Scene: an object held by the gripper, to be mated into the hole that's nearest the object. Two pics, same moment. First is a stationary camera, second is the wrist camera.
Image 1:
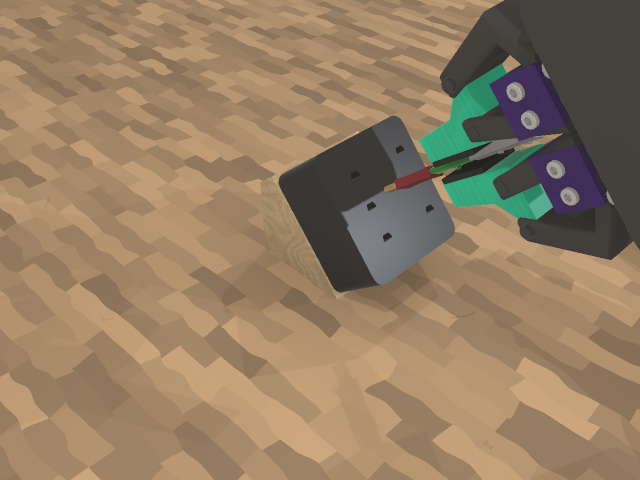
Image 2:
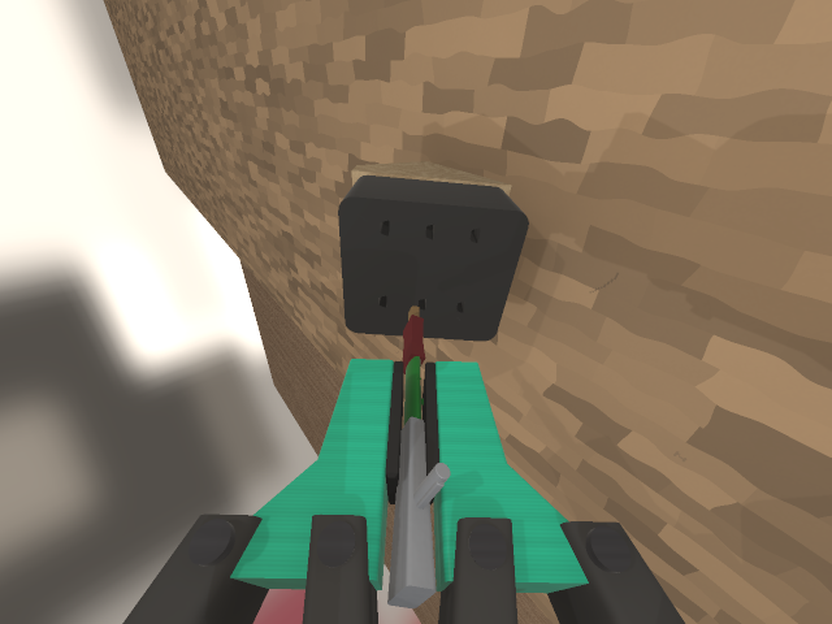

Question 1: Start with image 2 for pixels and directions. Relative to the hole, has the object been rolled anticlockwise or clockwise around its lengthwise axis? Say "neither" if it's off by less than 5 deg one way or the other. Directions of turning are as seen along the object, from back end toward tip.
clockwise

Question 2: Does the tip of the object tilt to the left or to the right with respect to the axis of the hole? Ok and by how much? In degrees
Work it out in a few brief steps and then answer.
Tip at (413, 311)
50 mm back along its center line: (412, 462)
If it were straight, that would be at (409, 473)
The difference has a component of 2.5 px to the right
At about 5.8 px/mm, that's 2.5 / 5.8 = 0.4 mm
Its back end leans asin(0.4 / 50) = 0° that way
Answer: 0 deg

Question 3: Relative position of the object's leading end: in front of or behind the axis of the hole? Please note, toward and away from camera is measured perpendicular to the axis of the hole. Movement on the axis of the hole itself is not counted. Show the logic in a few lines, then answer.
Image 2: tip at (413, 311), hole at (422, 304)
Image 1: tip at (387, 189), hole at (371, 206)
Let g be the gap along the axis, d the offset away from image 2's camera, and s the offset to the right in image 2
s ≈ -2.8 mm
In image 2 it looks 2.0 mm out along the axis: 0.55 g + 0.83 d + 0.02 s = 2.0
In image 1 it looks 7.9 mm out along the axis: 0.61 g - 0.77 d + 0.2 s = 7.9
Solving: g = 9.3 mm, d = -3.7 mm
Answer: in front

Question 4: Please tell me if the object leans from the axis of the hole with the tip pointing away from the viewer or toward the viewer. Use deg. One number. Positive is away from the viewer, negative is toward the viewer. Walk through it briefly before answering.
Tip at (413, 311)
50 mm back along its center line: (412, 462)
If it were straight, that would be at (409, 473)
The difference has a component of 10.5 px toward the viewer
At about 3.06 px/mm, that's 10.5 / 3.06 = 3.4 mm
Its back end leans asin(3.4 / 50) = 4° that way, so its tip points away from the viewer
Answer: 4
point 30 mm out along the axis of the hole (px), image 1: (421, 187)
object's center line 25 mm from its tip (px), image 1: (435, 170)
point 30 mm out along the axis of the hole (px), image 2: (423, 368)
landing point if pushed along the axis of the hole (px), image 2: (413, 295)
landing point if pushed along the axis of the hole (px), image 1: (373, 195)
